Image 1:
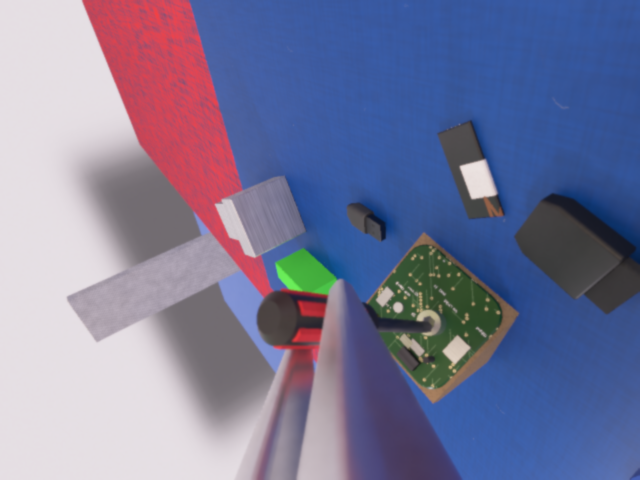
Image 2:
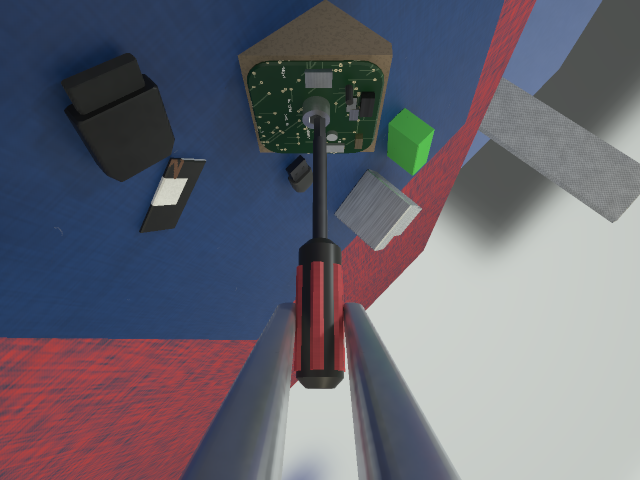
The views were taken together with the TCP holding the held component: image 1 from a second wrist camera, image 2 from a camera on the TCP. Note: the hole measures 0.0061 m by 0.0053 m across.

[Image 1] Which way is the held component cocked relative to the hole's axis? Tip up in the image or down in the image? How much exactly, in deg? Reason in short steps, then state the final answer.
Tip at [427, 327]
50 mm back along its center line: [370, 323]
If it were straight, that would be at [373, 327]
The difference has a component of 3.8 px up in the image
At about 2.83 px/mm, that's 3.8 / 2.83 = 1.3 mm
Its rear end leans asin(1.3 / 50) = 1° that way, so its tip points down in the image
Answer: Down, 1°
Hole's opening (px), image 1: [428, 322]
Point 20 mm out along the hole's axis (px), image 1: [409, 322]
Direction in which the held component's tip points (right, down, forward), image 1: [0.61, 0.19, 0.77]
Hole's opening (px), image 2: [316, 120]
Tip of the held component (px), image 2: [319, 120]
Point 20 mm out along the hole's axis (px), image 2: [316, 159]
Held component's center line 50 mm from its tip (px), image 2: [319, 232]
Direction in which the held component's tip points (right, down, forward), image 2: [0.00, -0.92, 0.38]
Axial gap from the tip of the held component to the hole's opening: 1.3 mm
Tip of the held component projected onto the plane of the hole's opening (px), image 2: [319, 117]
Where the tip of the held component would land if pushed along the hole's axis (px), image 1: [428, 327]
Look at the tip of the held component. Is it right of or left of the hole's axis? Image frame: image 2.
Right
